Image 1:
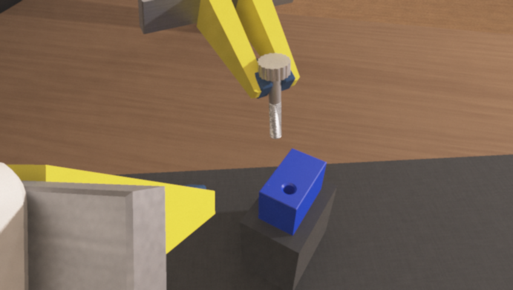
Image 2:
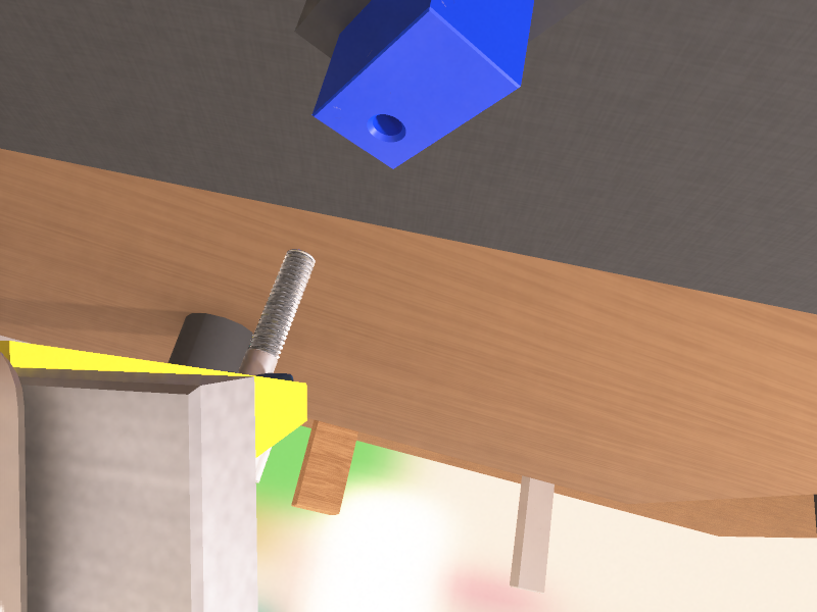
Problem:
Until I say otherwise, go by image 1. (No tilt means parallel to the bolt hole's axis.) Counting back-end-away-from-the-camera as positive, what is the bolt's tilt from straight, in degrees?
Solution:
2 degrees
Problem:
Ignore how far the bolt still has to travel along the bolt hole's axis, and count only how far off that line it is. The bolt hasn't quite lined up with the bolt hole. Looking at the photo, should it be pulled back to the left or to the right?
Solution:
It should be pulled back to the right.
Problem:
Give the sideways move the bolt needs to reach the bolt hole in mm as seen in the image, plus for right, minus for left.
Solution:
+9.7 mm
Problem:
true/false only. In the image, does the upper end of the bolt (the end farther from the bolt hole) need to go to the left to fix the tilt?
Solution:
false
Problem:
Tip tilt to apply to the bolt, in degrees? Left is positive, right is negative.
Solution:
+4°
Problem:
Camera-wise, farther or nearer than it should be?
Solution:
Farther
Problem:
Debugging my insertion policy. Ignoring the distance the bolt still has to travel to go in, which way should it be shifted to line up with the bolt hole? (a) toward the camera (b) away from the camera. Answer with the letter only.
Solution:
a
